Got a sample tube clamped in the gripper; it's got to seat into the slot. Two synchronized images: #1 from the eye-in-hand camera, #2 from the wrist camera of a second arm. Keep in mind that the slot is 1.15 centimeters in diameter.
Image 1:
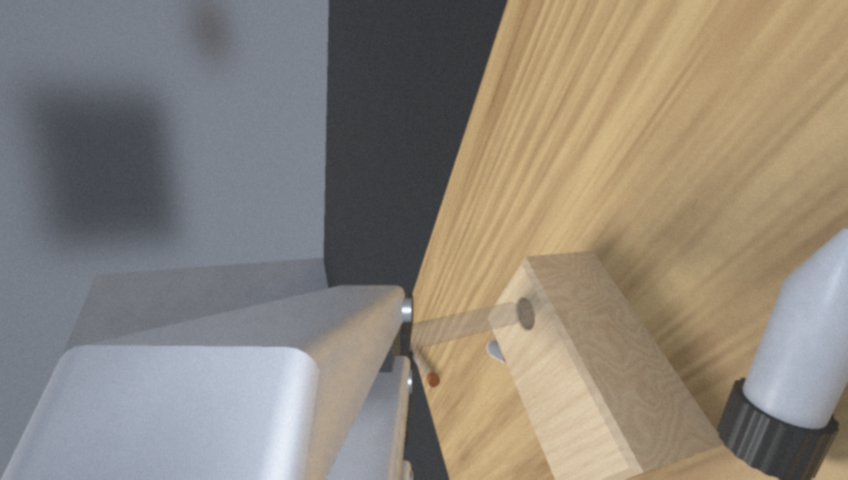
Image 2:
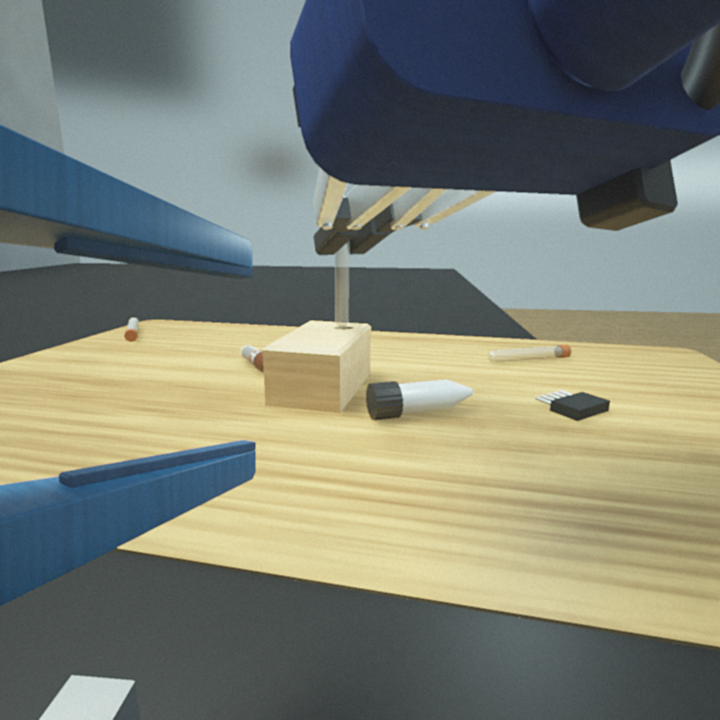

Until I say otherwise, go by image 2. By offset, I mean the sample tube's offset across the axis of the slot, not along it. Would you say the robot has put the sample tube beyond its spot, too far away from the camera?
Yes
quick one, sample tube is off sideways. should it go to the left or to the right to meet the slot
to the right
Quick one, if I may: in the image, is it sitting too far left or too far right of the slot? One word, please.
left
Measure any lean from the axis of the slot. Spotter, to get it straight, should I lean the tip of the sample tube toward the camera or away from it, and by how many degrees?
Toward the camera, 6°
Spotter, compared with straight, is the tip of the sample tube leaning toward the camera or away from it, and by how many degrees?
Away from the camera, 6°
